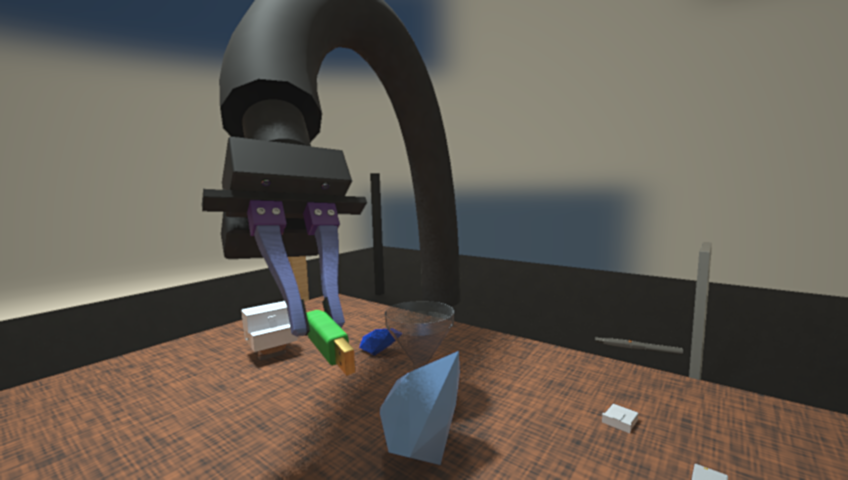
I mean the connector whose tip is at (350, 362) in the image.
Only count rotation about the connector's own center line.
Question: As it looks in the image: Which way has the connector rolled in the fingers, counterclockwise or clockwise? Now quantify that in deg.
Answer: counterclockwise, 8°
